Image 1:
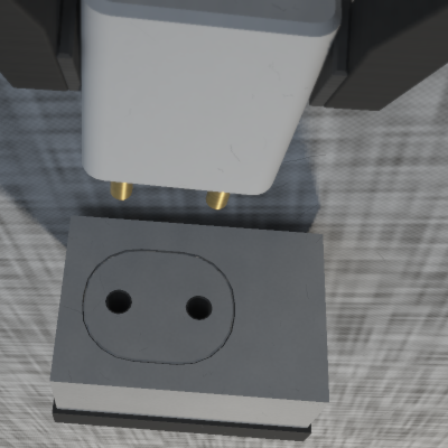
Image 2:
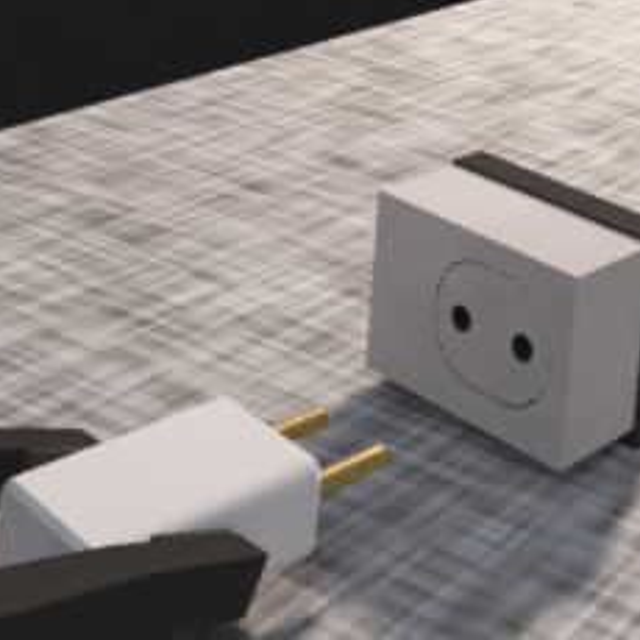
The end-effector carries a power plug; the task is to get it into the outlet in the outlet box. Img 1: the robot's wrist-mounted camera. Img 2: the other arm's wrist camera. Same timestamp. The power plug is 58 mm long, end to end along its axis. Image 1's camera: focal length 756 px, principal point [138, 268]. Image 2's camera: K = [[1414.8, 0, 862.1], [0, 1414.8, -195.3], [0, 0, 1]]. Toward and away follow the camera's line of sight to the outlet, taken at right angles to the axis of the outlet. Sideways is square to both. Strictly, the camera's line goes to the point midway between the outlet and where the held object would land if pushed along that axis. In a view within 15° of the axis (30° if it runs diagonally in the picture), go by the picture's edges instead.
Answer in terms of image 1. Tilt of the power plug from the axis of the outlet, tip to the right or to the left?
Left
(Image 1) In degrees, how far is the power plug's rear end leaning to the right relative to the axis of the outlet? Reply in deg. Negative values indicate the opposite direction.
3
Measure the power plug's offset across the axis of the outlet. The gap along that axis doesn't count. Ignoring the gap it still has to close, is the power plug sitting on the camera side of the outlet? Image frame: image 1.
No
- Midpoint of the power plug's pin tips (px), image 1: [168, 196]
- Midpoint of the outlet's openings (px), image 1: [158, 304]
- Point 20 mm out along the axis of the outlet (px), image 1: [163, 267]
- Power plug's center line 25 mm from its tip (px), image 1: [183, 119]
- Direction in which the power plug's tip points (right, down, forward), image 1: [-0.07, 0.43, 0.90]
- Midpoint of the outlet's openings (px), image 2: [491, 333]
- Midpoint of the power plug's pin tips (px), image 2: [351, 434]
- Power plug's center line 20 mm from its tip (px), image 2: [258, 476]
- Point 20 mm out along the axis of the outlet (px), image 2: [417, 366]
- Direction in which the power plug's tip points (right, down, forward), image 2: [0.57, -0.02, 0.82]
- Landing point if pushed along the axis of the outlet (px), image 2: [488, 368]
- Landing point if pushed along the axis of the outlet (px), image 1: [160, 273]
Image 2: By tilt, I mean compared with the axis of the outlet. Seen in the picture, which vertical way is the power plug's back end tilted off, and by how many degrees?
Up, 2°
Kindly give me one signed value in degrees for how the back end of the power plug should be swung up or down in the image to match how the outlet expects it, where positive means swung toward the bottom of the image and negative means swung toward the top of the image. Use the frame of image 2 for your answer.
+2°
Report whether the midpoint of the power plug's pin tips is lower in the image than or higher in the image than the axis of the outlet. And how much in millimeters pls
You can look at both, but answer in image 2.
6.7 mm lower
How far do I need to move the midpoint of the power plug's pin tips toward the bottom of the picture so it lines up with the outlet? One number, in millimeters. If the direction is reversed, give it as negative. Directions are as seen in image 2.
-6.7
